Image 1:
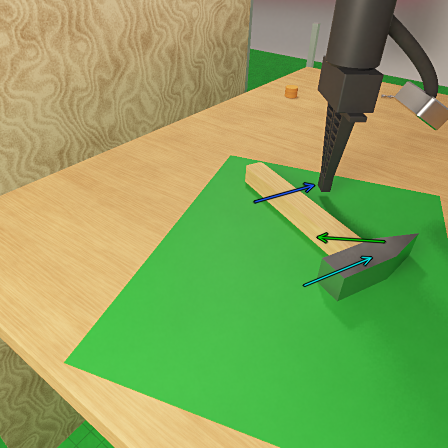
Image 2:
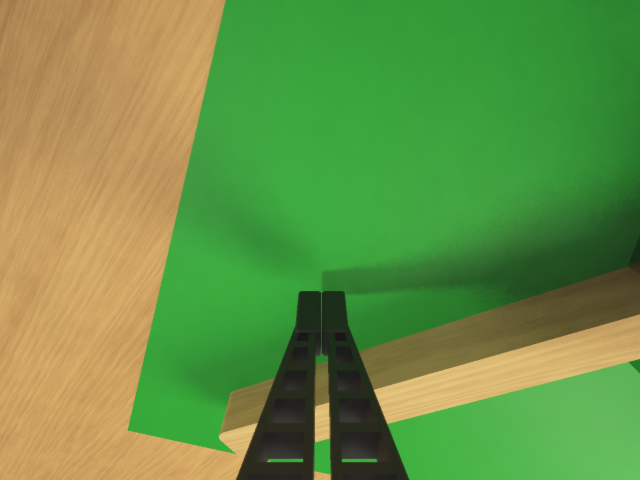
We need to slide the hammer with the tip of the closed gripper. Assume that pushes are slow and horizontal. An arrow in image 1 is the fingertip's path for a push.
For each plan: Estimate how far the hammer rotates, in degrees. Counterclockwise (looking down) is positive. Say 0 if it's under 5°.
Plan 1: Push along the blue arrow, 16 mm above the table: -25
